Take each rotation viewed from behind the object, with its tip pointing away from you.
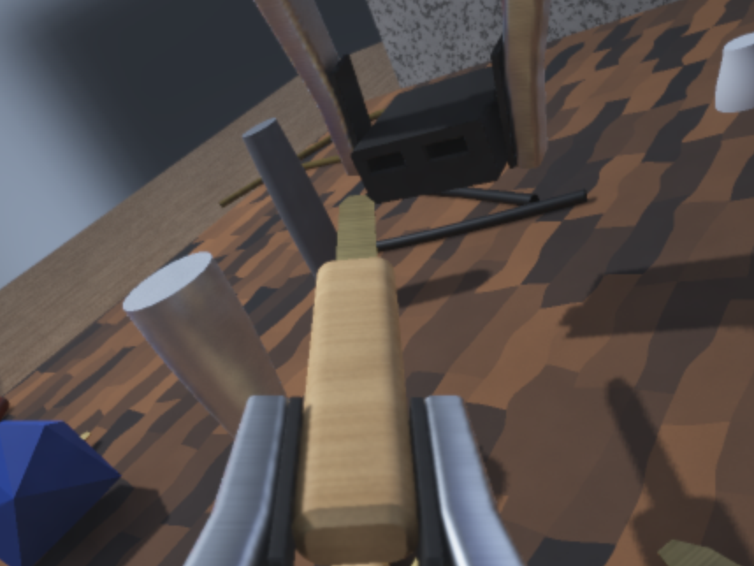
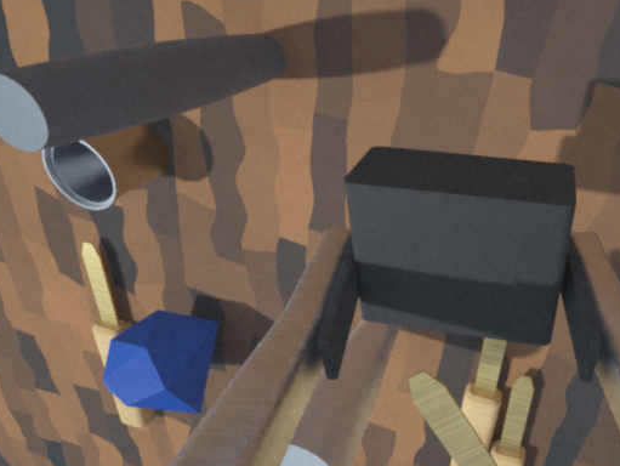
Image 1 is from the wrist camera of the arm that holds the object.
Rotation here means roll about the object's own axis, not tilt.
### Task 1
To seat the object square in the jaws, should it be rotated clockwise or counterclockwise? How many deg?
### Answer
5.6° clockwise

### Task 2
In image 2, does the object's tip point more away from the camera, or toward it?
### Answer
Toward

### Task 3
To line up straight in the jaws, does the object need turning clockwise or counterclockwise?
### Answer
Clockwise
